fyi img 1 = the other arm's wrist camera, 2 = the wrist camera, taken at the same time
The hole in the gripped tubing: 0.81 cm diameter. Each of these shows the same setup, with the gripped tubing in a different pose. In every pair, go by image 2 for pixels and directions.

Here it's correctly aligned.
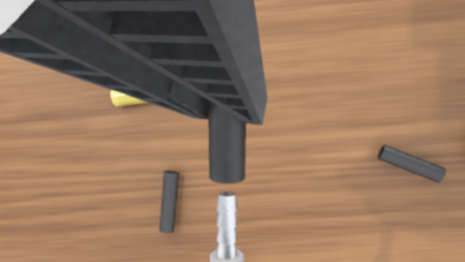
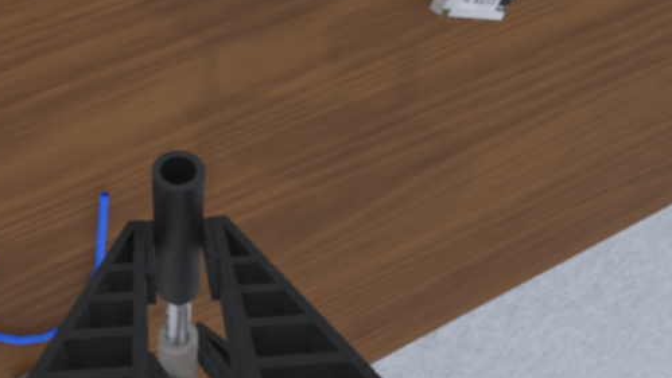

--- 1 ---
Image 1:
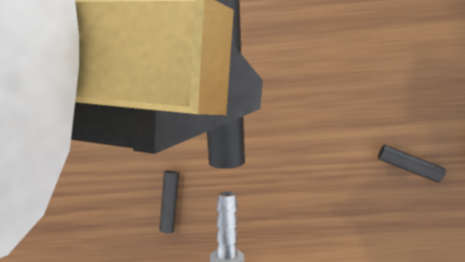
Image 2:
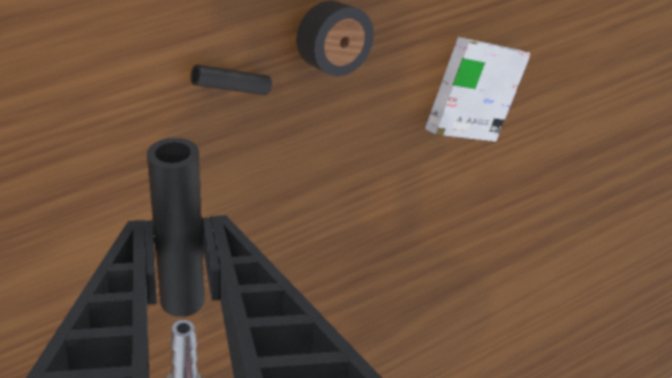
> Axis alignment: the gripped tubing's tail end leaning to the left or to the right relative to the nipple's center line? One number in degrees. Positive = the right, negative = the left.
-1.8

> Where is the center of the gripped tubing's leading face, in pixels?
(182, 300)

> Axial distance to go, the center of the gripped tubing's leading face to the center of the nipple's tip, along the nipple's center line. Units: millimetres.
10.3 mm

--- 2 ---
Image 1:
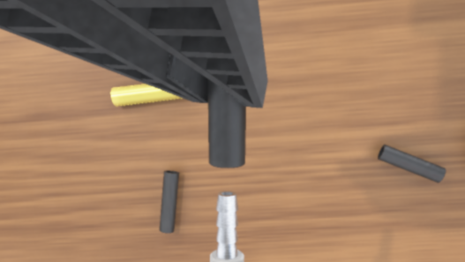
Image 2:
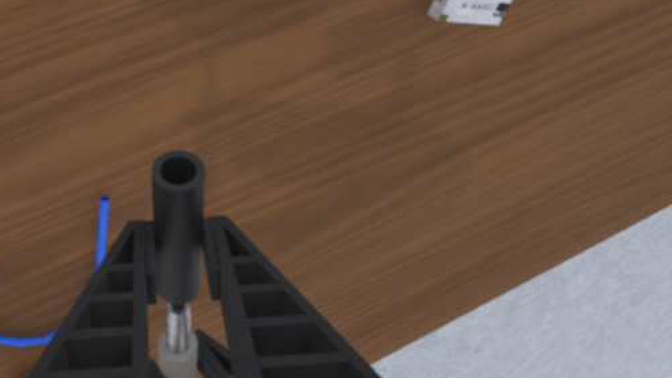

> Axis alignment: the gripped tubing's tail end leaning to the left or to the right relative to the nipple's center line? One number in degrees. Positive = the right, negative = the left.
-0.1

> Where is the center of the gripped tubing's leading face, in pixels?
(178, 285)

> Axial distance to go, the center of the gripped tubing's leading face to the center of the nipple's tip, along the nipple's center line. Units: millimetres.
10.3 mm

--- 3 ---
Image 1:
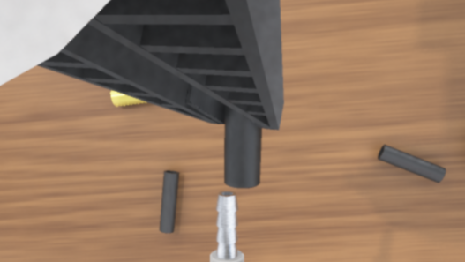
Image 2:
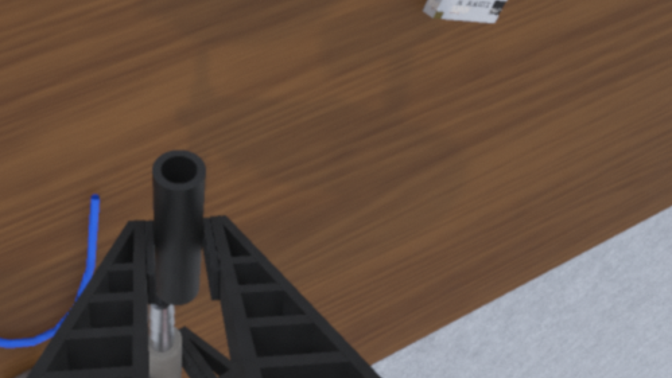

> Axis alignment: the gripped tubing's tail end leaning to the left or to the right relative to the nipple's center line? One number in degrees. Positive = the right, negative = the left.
+0.2

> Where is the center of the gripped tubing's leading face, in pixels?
(177, 286)

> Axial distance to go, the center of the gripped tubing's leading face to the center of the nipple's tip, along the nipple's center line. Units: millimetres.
3.9 mm

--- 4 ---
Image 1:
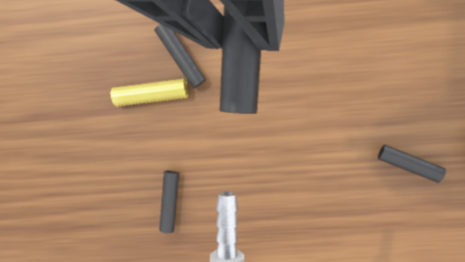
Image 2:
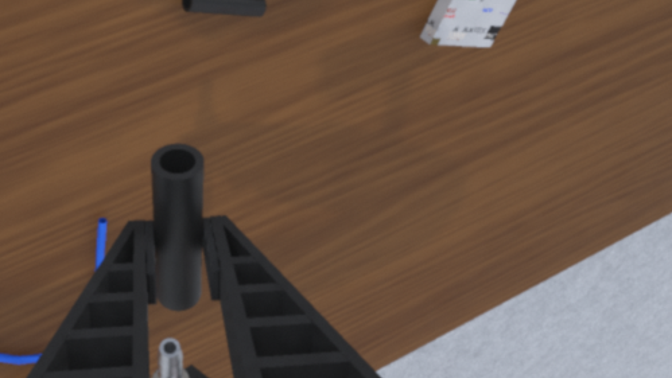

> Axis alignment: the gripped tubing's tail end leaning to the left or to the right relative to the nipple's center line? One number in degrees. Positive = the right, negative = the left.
-0.4

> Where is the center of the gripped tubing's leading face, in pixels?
(178, 292)

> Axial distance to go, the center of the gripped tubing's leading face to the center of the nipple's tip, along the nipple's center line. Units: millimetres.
26.5 mm

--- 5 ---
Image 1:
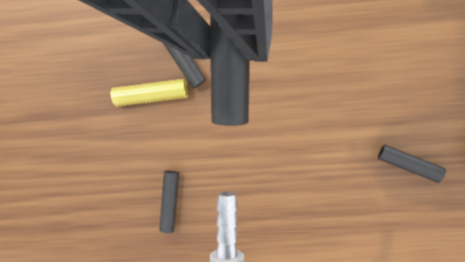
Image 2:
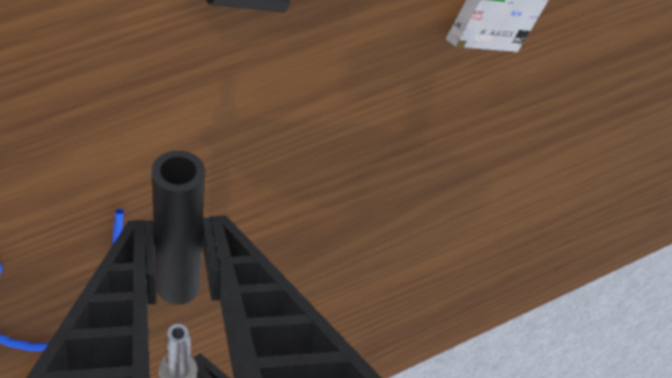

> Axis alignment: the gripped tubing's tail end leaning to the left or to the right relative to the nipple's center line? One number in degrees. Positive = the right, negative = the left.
0.0

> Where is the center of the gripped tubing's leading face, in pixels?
(178, 285)

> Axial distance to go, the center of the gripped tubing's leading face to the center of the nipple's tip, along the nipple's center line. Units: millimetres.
23.2 mm
